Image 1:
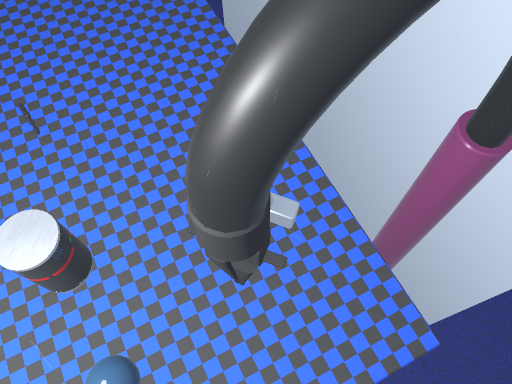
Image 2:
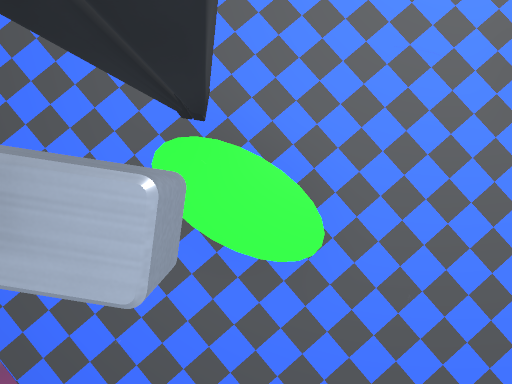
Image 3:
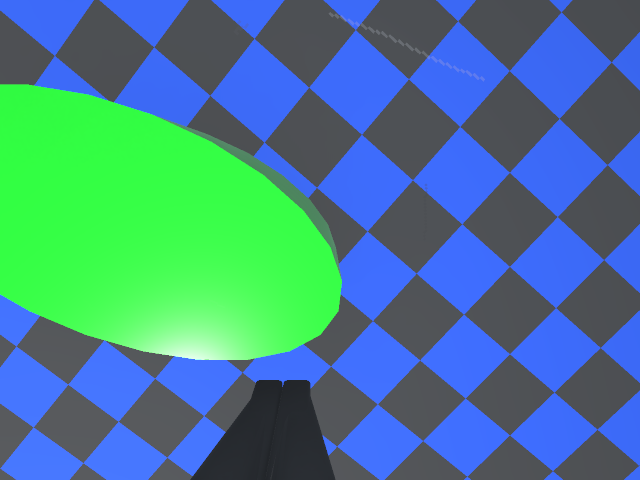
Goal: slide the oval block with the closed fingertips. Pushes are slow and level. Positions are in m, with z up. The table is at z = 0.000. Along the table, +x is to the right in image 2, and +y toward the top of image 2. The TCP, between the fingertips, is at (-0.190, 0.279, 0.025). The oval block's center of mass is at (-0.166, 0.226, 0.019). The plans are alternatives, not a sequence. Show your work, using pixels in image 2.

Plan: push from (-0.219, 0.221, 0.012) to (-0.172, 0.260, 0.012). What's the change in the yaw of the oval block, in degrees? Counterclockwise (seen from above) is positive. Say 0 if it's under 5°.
Center of mass: (239, 200)
Path: (147, 208) to (229, 142)
Looking along the push, its line passes 0.030 m left of the center of mass.
Pushing on the left turns it clockwise.
Answer: -53

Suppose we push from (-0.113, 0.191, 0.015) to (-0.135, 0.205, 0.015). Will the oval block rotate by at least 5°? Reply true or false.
Center of mass: (239, 200)
Path: (333, 262) to (294, 236)
The line of the push goes through the center of mass.
That leaves almost no lever to turn it.
Answer: false

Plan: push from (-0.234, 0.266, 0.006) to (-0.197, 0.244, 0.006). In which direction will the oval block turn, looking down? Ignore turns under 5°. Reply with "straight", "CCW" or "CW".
Center of mass: (239, 200)
Path: (127, 134) to (188, 171)
Looking along the push, its line passes 0.001 m right of the center of mass.
That leaves almost no lever to turn it.
Answer: straight

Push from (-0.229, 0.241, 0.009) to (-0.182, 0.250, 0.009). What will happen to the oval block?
Center of mass: (239, 200)
Path: (133, 174) to (213, 160)
Looking along the push, its line passes 0.026 m left of the center of mass.
Pushing on the left turns it clockwise.
Answer: It slides, and turns clockwise by about 25° (seen from above).
